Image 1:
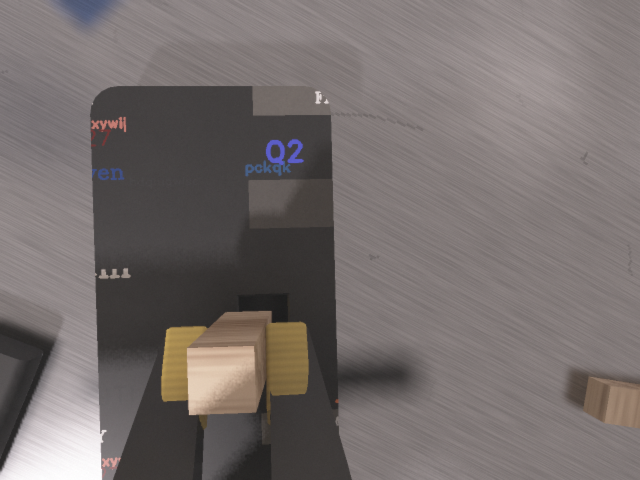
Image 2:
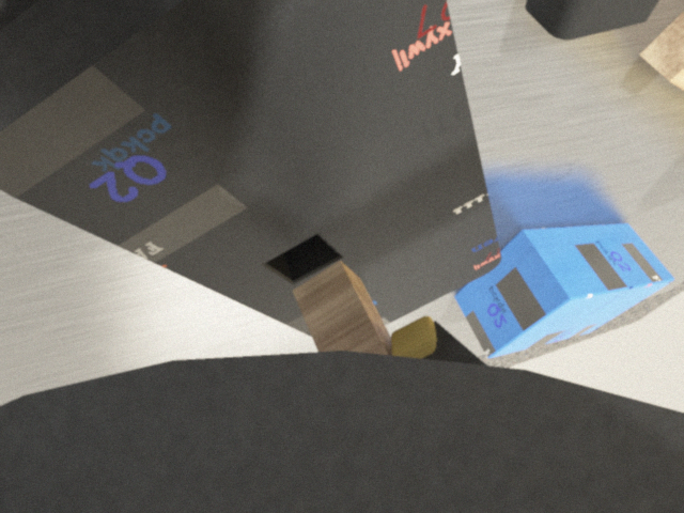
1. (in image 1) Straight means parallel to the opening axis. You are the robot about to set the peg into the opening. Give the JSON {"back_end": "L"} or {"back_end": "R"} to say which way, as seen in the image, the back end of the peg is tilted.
{"back_end": "L"}
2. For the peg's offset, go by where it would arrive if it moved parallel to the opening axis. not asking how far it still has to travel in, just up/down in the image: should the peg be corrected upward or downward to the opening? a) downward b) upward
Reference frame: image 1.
b
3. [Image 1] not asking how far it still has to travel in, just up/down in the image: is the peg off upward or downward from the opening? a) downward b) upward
a
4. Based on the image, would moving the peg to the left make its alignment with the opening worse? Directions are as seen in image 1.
Yes
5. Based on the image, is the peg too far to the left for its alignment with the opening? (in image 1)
Yes
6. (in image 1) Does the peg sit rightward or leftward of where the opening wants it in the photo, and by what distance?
Leftward, 3.1 mm
